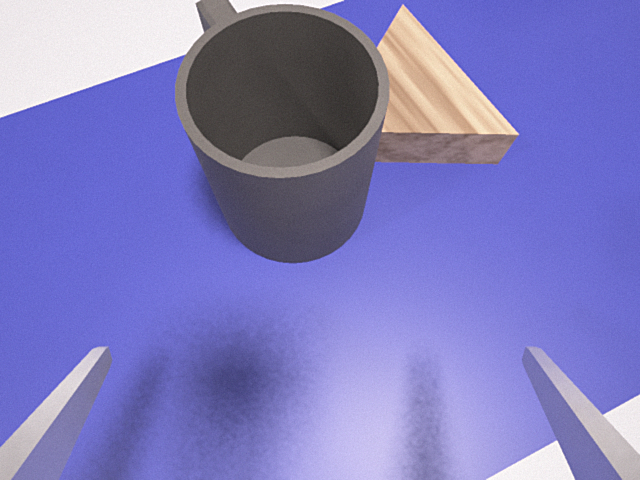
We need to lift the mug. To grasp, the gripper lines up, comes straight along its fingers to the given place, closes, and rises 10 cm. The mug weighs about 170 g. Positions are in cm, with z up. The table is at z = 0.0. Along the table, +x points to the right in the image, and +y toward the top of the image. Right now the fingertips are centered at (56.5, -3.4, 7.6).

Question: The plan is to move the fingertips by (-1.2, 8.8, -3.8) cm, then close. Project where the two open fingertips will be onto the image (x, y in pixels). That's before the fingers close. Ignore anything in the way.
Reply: (156, 143) and (419, 143)

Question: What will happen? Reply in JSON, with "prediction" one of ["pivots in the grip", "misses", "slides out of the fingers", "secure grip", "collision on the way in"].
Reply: {"prediction": "secure grip"}
